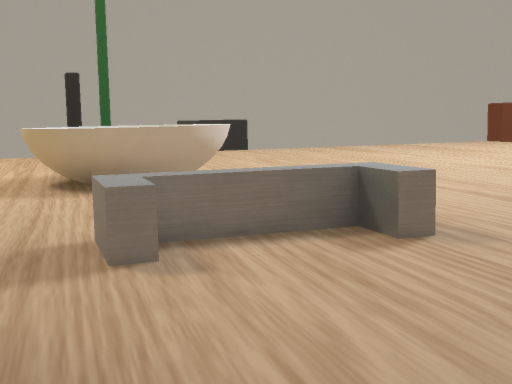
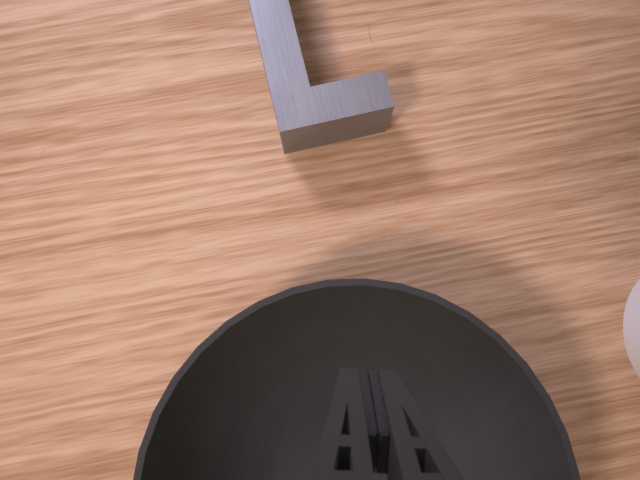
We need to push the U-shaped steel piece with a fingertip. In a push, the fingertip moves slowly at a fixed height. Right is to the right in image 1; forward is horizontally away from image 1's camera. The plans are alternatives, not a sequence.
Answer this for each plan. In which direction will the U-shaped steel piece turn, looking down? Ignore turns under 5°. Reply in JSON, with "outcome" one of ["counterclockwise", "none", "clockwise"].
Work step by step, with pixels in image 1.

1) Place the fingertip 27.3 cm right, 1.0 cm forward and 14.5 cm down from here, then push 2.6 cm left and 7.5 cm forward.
Center of mass: (256, 203)
Path: (457, 213) to (367, 193)
Looking along the push, its line passes 7.1 cm right of the center of mass.
Pushing on the right turns it counterclockwise.
Answer: {"outcome": "counterclockwise"}

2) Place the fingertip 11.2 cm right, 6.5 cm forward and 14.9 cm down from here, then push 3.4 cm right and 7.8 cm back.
Center of mass: (256, 203)
Path: (117, 209) to (159, 236)
Looking along the push, its line passes 6.0 cm right of the center of mass.
Pushing on the right turns it counterclockwise.
Answer: {"outcome": "counterclockwise"}

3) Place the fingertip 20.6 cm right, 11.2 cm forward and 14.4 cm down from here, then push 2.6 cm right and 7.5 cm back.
Center of mass: (256, 203)
Path: (291, 188) to (354, 204)
Looking along the push, its line passes 4.1 cm left of the center of mass.
Pushing on the left turns it clockwise.
Answer: {"outcome": "clockwise"}
